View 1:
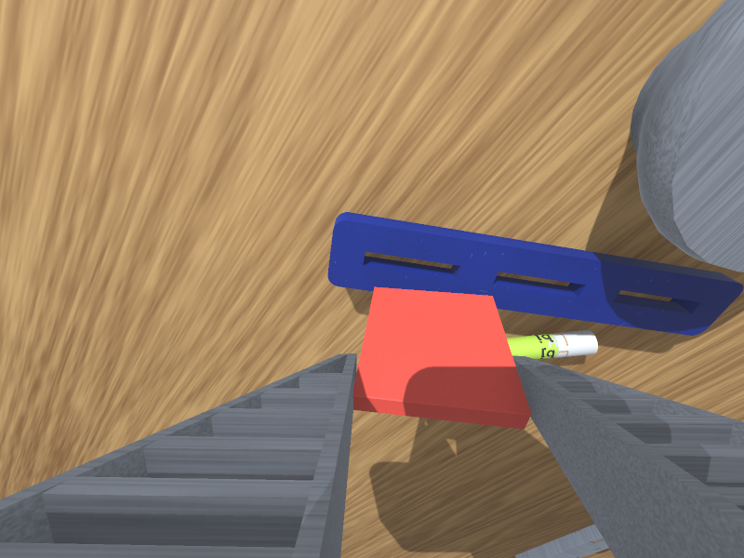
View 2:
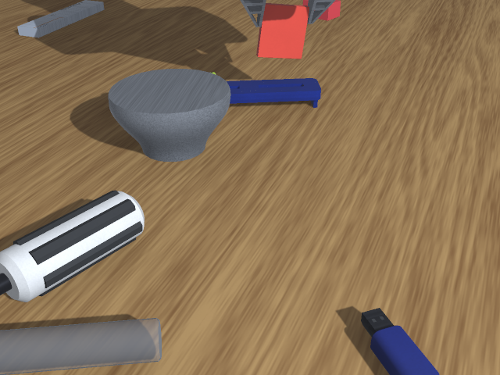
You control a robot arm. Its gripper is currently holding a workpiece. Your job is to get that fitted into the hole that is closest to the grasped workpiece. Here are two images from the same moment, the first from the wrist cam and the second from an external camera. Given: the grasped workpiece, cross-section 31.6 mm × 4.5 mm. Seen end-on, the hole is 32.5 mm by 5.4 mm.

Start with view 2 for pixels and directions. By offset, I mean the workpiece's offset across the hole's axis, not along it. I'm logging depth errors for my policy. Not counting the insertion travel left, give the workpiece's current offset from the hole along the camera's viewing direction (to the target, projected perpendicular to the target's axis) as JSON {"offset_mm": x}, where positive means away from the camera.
{"offset_mm": -3}

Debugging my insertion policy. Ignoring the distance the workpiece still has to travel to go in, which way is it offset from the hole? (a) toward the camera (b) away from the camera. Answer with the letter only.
a

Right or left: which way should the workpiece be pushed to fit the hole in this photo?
It should be pushed to the right.

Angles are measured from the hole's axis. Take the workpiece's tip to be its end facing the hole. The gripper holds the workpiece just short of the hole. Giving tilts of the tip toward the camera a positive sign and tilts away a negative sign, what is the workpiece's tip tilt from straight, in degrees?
+3°

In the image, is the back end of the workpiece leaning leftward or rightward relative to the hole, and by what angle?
Rightward, 7°
